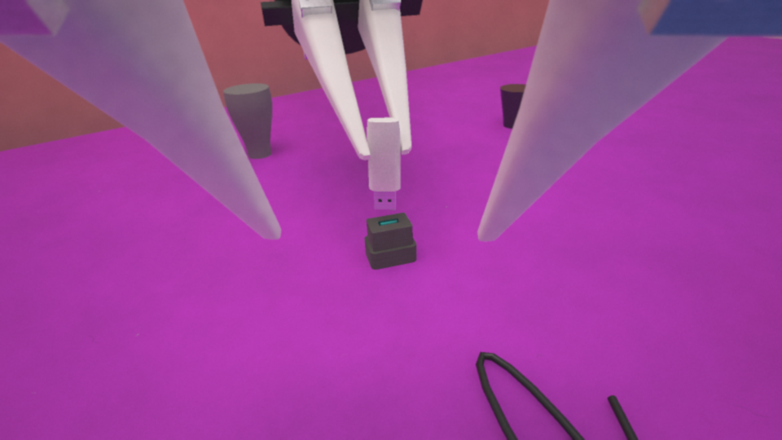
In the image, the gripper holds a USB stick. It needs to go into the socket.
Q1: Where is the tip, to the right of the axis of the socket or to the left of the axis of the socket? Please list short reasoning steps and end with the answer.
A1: Tip at [385, 207], socket at [389, 221]
Gap along the axis ≈ 9.1 mm
Pushed straight in, it lands at [386, 221]
Its miss has a component of 2.9 px to the left
Scale that way ≈ 1.75 px/mm
Offset = 2.9 / 1.75 = 1.7 mm
Answer: left

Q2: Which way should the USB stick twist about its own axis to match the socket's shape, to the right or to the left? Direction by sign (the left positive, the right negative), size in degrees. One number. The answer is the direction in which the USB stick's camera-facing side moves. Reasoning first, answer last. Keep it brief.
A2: Across its tip, its midline runs from [374, 207] to [396, 208]
Matched to the socket, that would run from [375, 209] to [395, 206]
So it's rolled about 19° to the left
Answer: -19

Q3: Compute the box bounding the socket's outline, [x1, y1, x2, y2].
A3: [377, 218, 400, 225]

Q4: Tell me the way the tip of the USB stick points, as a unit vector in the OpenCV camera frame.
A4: [0.02, 0.88, 0.47]
